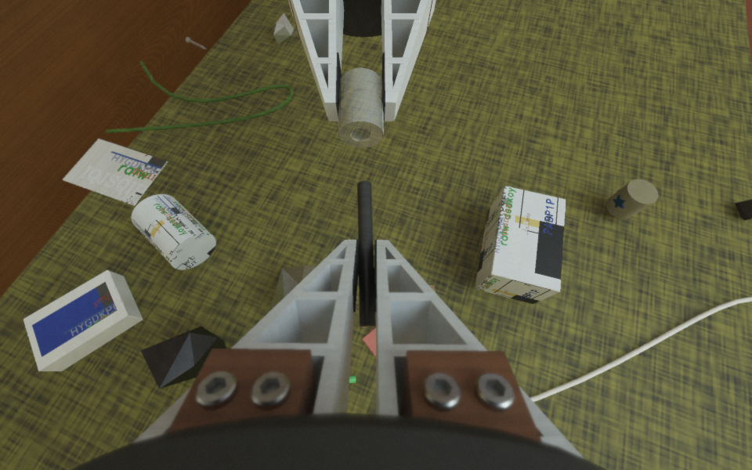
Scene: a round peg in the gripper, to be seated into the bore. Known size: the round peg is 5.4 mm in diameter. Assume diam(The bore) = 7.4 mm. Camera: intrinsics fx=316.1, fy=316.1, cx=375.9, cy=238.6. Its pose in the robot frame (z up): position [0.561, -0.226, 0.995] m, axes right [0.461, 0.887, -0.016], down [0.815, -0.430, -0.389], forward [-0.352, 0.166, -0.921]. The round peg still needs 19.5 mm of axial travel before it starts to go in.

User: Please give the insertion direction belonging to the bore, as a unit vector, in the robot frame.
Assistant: [-0.88, 0.45, 0.13]
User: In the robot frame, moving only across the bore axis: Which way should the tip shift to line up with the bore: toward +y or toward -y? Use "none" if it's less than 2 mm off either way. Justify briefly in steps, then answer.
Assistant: Move to the right ≈ -1.2 mm, along [0.45, 0.89, -0.06]
Move further from the camera ≈ -1.5 mm, along [-0.14, 0.01, -0.99]
y: -1.2 × 0.89 + -1.5 × 0.01 = -1.1 mm
Final answer: none
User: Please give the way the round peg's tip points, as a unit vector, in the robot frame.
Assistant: [-0.90, 0.43, 0.08]
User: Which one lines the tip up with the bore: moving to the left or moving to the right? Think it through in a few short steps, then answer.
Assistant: Tip at (364, 183), bore at (361, 135)
Gap along the axis ≈ 19.5 mm
Pushed straight in, it lands at (364, 137)
Its miss has a component of 3.2 px to the right
Scale that way ≈ 2.6 px/mm
Offset = 3.2 / 2.6 = 1.2 mm
Final answer: Left
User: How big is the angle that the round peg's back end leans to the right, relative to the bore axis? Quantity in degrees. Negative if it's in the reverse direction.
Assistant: 1
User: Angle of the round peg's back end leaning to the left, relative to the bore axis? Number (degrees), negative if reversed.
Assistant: -1
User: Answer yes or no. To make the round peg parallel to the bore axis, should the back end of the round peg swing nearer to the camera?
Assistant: No
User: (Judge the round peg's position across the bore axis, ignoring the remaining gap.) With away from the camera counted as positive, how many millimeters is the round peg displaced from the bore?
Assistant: 1.5 mm
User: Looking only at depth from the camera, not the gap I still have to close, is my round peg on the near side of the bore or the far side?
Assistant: It's on the far side.
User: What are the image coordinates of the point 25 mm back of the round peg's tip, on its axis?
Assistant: (365, 248)
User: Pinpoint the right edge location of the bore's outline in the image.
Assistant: (370, 135)
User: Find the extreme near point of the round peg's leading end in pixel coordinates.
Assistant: (364, 180)
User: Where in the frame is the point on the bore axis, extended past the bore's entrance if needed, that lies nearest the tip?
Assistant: (360, 182)
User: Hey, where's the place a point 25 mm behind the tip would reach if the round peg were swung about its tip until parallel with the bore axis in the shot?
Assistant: (364, 249)
